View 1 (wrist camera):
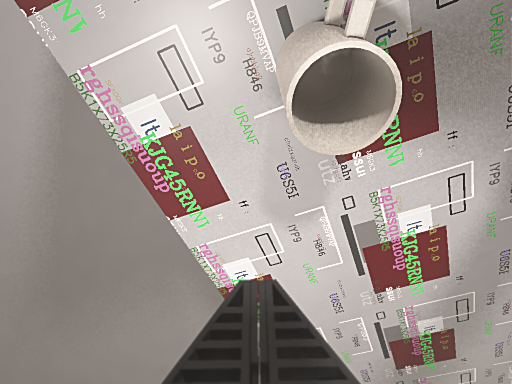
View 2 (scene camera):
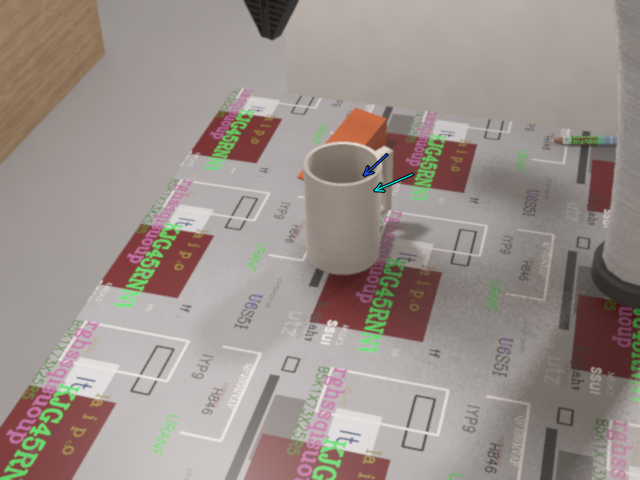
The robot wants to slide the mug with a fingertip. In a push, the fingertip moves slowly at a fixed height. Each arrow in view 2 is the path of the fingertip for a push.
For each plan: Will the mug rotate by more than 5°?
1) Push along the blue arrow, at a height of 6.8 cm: No.
